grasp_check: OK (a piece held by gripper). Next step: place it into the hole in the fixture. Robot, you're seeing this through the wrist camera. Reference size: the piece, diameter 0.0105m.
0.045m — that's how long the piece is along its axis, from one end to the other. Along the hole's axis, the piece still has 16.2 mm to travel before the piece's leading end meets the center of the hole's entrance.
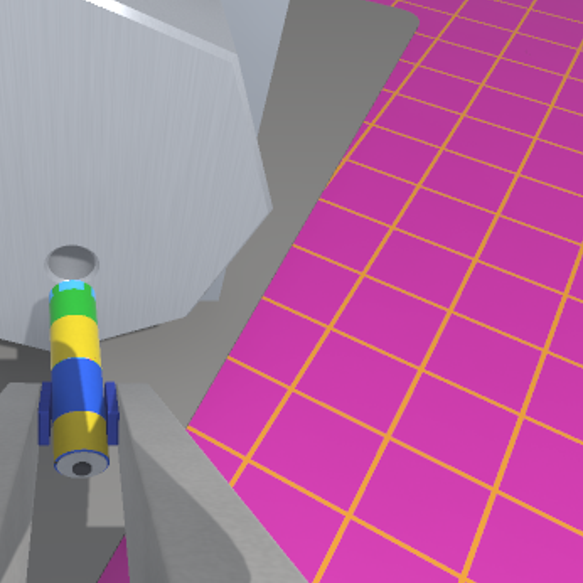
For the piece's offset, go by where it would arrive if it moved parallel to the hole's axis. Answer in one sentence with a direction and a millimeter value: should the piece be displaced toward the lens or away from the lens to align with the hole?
It should be displaced 6 mm away from the lens.
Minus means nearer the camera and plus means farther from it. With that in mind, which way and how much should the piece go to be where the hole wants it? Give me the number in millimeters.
+6 mm
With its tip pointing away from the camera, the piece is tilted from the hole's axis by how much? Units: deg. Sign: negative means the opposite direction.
0
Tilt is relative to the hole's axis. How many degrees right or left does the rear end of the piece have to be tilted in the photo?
2° left.
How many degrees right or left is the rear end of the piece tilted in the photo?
2° right.
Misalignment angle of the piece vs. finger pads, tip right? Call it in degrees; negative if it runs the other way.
-3
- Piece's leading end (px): (72, 295)
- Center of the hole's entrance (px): (71, 266)
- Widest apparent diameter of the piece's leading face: 44 px
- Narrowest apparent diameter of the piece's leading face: 31 px
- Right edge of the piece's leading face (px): (94, 294)
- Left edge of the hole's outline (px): (48, 266)
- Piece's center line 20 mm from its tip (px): (76, 365)
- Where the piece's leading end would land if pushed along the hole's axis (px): (71, 246)
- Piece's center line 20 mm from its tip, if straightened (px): (72, 364)
